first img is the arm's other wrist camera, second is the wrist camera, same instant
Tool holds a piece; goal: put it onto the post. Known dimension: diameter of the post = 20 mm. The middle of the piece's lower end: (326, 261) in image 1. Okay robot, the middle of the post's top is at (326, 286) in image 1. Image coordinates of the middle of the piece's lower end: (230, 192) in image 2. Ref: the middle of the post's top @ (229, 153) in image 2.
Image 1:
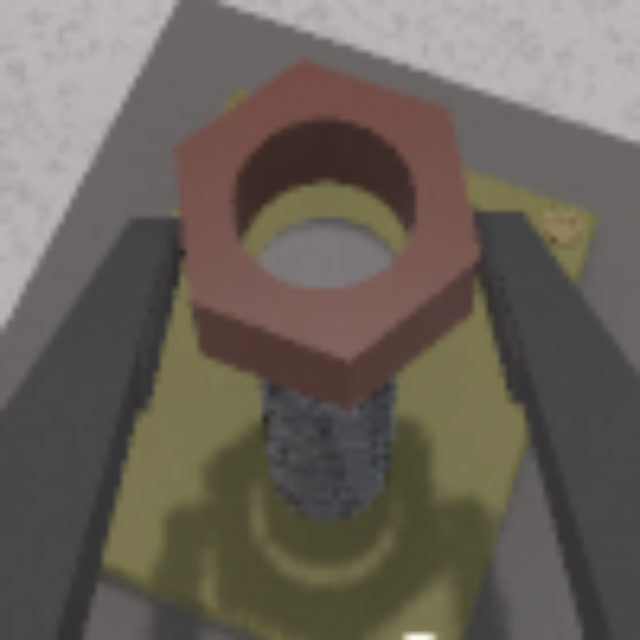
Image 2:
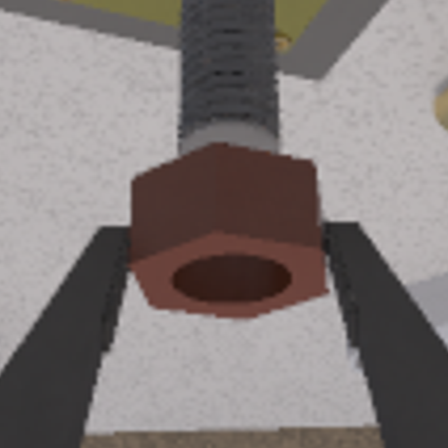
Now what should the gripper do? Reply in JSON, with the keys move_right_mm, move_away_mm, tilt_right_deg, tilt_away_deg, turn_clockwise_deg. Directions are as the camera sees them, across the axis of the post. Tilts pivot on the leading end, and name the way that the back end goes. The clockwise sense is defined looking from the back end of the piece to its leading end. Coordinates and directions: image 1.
{"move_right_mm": 0.0, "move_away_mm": 0.3, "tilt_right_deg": 0, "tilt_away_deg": 0, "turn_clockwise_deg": 0}
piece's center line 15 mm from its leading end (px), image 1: (324, 208)
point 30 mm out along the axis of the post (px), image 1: (324, 180)
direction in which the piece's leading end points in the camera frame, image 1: [-0.01, 0.57, 0.82]
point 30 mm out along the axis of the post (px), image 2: (231, 306)
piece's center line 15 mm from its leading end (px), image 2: (231, 269)
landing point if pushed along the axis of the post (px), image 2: (229, 152)
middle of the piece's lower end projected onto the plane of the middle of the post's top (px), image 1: (326, 288)
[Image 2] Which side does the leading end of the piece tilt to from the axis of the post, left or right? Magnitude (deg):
0°
